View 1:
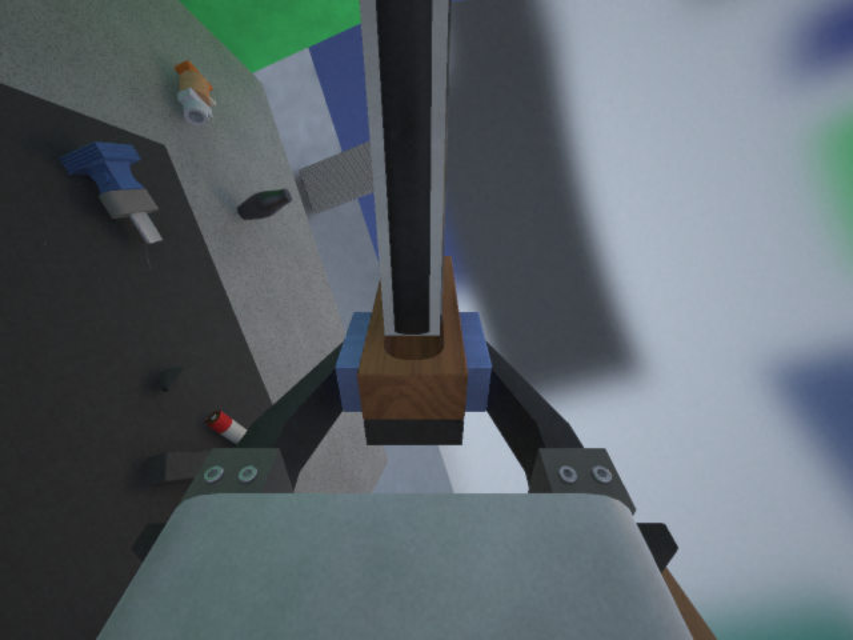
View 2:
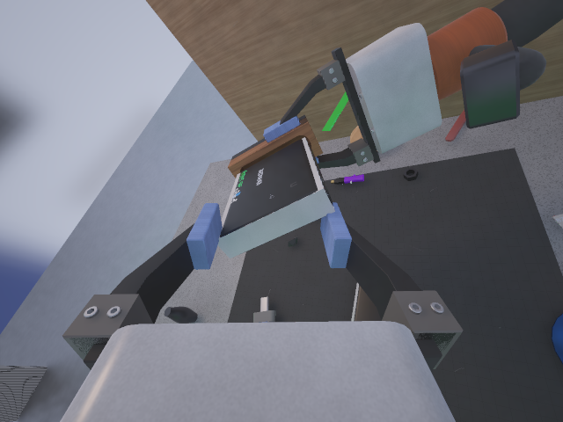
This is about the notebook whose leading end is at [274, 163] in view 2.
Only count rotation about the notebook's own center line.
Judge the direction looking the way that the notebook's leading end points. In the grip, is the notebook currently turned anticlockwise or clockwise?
Anticlockwise
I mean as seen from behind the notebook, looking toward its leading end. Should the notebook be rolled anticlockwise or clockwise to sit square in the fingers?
Clockwise
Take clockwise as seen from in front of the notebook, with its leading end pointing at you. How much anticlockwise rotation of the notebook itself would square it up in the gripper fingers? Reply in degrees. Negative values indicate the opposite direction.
+29
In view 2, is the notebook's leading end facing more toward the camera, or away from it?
Away
